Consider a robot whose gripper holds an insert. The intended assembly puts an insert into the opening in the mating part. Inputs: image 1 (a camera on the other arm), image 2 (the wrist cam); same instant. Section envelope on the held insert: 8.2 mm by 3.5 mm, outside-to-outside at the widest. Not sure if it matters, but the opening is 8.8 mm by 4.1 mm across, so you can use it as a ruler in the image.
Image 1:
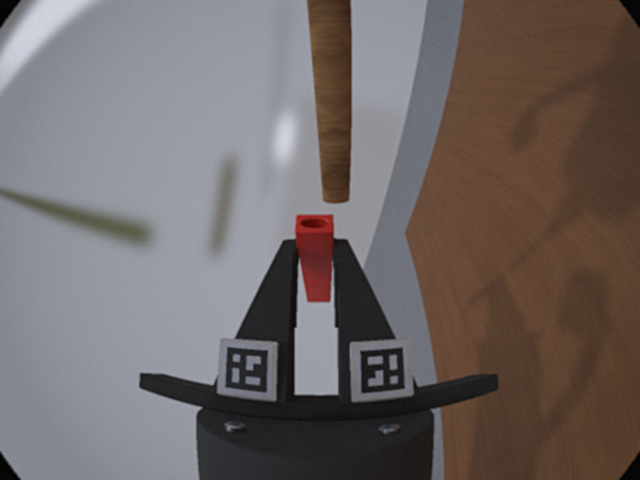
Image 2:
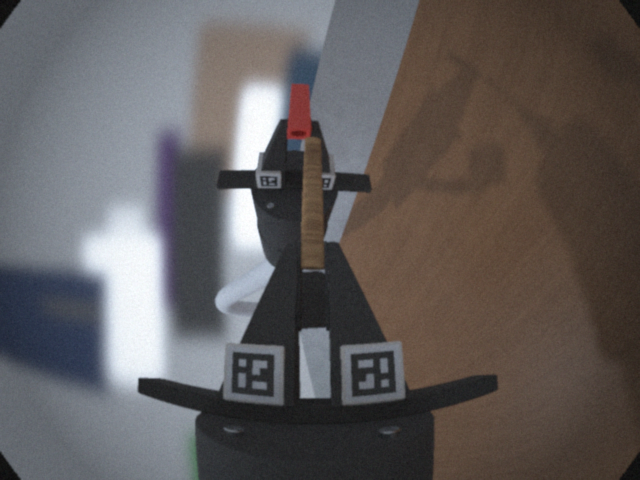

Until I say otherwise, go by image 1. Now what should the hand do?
Swing the insert's rear end 2.3° to the right, pivoting on its tip. Move the insert 6.9 mm to the left and 2.4 mm nearer to the camera. Then slide it straight in.
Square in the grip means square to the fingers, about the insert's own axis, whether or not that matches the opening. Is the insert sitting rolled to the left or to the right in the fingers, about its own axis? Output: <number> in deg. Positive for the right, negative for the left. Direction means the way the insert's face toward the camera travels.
-9.4
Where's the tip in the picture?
(336, 200)
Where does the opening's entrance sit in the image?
(314, 222)
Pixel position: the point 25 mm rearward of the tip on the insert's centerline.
(334, 126)
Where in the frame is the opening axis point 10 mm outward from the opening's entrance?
(313, 200)
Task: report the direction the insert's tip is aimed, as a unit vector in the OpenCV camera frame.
[0.06, 0.59, 0.81]
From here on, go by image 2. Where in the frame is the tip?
(312, 139)
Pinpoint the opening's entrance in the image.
(299, 134)
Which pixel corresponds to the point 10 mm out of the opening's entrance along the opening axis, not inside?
(299, 145)
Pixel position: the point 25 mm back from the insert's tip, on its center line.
(312, 172)
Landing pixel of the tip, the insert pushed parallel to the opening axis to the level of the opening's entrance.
(312, 131)
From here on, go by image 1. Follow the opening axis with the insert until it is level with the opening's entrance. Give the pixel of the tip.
(335, 216)
